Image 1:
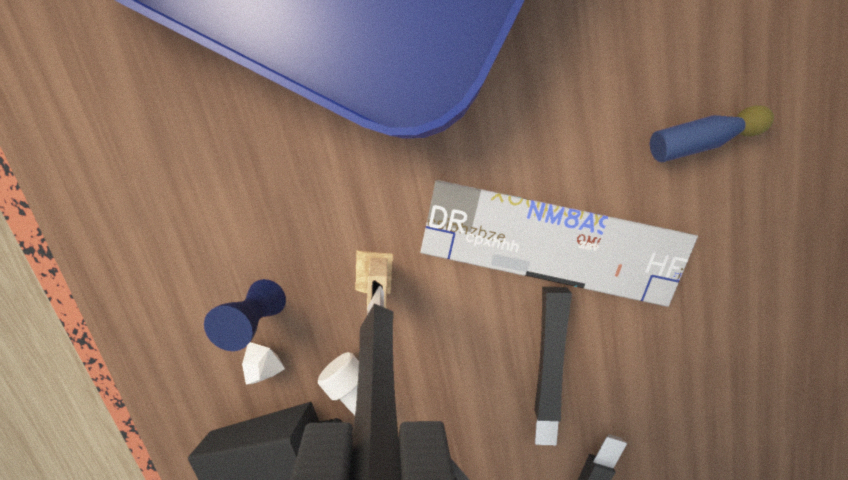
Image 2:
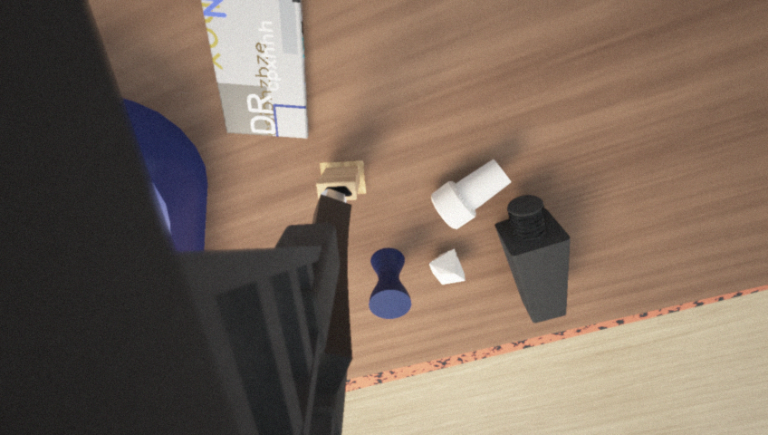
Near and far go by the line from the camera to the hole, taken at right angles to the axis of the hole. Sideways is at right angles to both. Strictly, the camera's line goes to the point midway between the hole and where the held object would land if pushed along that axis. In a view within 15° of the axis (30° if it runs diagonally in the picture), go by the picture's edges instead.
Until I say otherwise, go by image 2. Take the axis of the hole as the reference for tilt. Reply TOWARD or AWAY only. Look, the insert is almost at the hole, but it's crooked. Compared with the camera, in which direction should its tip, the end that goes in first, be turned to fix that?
TOWARD
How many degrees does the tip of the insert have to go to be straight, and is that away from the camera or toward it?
3°, toward the camera
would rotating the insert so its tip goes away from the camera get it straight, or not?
no
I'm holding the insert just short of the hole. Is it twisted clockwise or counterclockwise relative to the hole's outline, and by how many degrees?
Clockwise, 25 degrees.
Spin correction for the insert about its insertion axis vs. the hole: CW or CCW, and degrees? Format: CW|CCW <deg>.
CCW 25
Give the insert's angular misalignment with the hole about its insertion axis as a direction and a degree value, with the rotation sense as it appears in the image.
clockwise 25 deg
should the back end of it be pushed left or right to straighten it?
left
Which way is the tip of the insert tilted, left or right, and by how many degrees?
Left, 4 degrees
